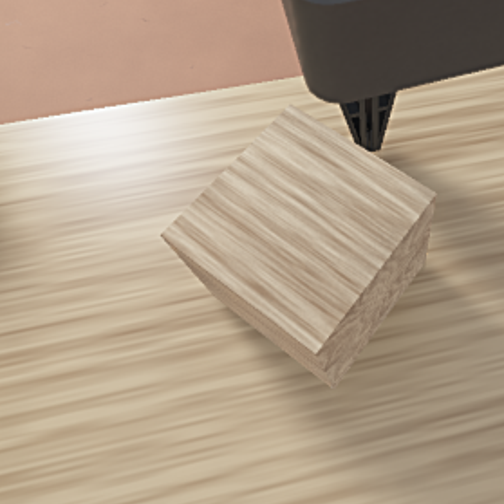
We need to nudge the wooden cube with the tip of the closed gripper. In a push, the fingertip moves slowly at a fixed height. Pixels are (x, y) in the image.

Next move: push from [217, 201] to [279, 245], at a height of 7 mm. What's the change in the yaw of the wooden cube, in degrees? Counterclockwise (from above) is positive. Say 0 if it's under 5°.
0
